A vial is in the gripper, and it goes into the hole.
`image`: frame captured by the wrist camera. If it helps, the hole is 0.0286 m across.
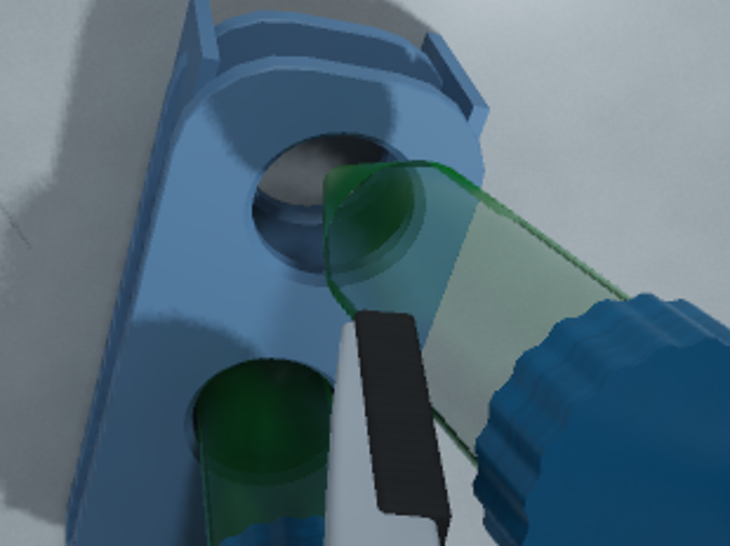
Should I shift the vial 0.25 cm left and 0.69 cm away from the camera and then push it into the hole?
No. Swing the vial's rear end 15° left and 5° away from the camera, pivoting on its leading end. Then make that move, and slide it straight in.
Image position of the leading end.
(340, 183)
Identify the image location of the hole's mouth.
(335, 212)
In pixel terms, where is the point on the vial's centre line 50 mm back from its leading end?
(506, 338)
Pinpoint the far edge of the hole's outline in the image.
(356, 275)
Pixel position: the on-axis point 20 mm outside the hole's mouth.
(358, 285)
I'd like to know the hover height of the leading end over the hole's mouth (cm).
0.24 cm
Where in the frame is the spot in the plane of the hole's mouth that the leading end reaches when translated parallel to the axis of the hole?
(338, 176)
